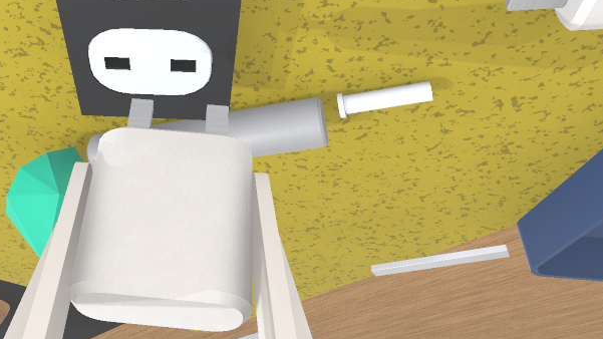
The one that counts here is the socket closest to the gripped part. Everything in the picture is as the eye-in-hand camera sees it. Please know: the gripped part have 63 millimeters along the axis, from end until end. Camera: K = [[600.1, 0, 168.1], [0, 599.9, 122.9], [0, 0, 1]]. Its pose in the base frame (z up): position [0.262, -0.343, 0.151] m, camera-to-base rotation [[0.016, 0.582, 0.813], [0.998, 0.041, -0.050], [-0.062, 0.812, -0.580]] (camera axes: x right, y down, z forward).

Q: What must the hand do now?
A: Tilt the gripped part's rear end 4 deg away from the camera, pivoting on its tip. Move the gripped part 10.4 mm left and 11.1 mm away from the camera. Then guide it straight in.

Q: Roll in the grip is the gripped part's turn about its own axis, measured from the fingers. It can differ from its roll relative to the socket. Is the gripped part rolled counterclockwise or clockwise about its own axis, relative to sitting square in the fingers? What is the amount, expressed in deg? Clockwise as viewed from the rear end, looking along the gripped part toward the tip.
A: 1 deg counterclockwise

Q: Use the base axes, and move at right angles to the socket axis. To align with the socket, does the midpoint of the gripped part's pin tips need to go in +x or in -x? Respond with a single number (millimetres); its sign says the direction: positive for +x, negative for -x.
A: 10.2

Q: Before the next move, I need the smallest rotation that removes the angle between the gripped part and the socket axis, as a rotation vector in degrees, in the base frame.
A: [-2, 5, 0]

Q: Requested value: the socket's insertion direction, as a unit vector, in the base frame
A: [0.00, 0.00, -1.00]

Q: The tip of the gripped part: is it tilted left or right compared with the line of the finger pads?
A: right
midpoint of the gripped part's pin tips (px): (180, 105)
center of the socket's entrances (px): (150, 64)
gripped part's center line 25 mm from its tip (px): (172, 174)
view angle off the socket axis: 49 deg
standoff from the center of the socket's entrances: 24.4 mm
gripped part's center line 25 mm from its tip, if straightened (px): (175, 179)
